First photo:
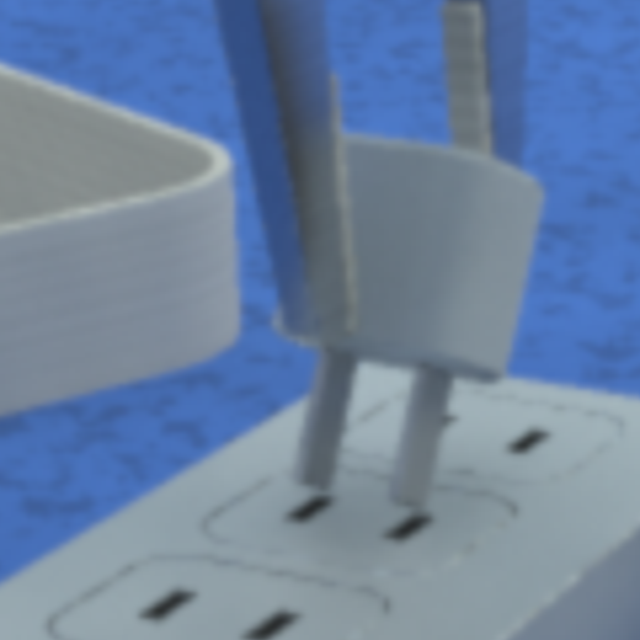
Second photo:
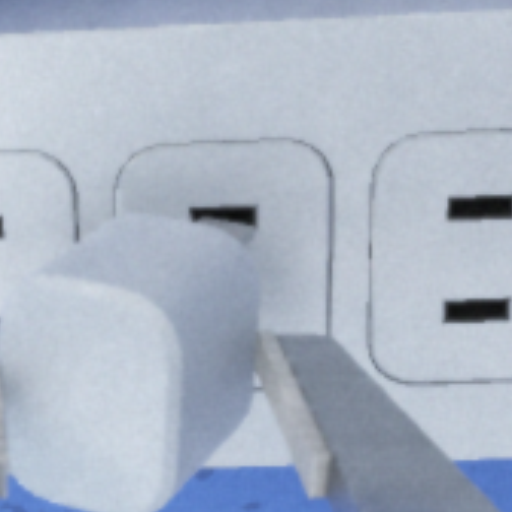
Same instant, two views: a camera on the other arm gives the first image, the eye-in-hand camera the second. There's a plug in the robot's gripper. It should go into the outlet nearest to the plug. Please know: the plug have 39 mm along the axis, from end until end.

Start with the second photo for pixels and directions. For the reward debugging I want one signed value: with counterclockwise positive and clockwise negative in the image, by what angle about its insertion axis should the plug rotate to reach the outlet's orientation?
4°
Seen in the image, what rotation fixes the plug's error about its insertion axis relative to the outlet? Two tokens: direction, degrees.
anticlockwise 4
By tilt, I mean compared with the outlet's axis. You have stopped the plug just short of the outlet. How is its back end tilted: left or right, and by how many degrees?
Left, 26°
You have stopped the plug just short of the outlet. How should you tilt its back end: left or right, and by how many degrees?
Right, 26°
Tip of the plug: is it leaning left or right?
Right.
